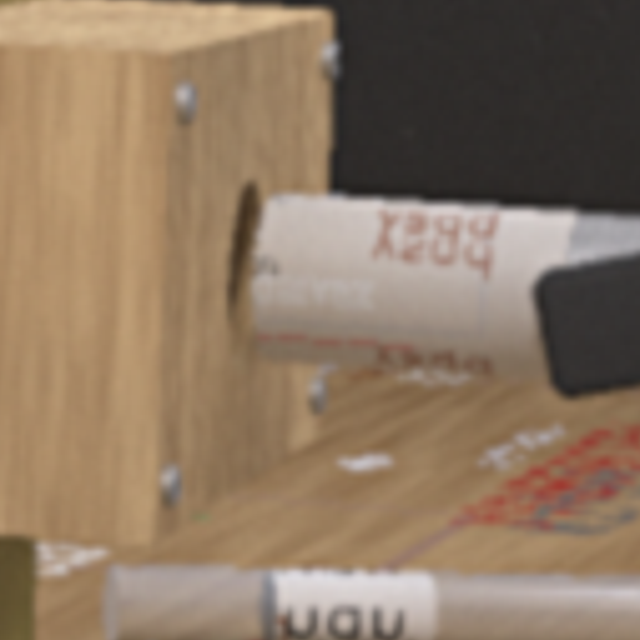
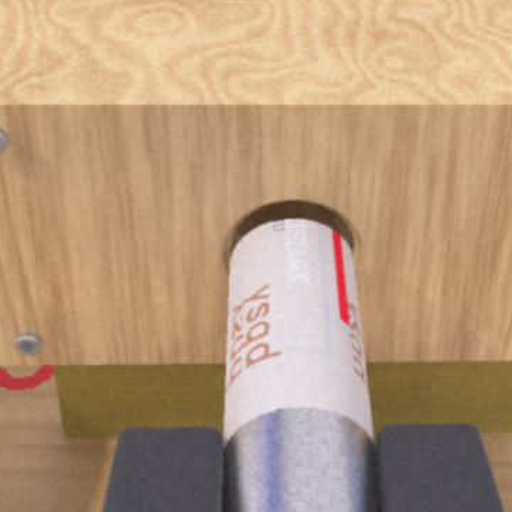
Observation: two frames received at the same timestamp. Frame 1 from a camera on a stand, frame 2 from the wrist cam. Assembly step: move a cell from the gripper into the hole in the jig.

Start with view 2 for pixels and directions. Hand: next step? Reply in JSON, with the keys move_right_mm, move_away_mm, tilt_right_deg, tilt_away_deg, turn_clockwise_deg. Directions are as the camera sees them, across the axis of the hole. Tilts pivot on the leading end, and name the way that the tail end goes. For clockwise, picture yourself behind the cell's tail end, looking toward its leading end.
{"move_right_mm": 0.2, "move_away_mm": 0.1, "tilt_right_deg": 0, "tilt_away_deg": 0, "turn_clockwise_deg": 0}
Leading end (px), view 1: [266, 277]
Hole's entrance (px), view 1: [246, 276]
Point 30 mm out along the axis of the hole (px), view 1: [519, 295]
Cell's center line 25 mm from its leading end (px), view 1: [494, 292]
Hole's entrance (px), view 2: [292, 254]
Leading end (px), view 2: [291, 264]
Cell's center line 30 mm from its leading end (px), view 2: [298, 432]
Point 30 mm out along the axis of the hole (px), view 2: [298, 417]
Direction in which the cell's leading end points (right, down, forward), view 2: [-0.04, -0.55, 0.84]
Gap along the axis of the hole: 2 mm
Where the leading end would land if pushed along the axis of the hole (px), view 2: [291, 254]
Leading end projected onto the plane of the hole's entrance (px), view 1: [245, 275]
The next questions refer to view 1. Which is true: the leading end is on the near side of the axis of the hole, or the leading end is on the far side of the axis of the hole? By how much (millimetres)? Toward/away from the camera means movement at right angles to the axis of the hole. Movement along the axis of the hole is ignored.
0 mm
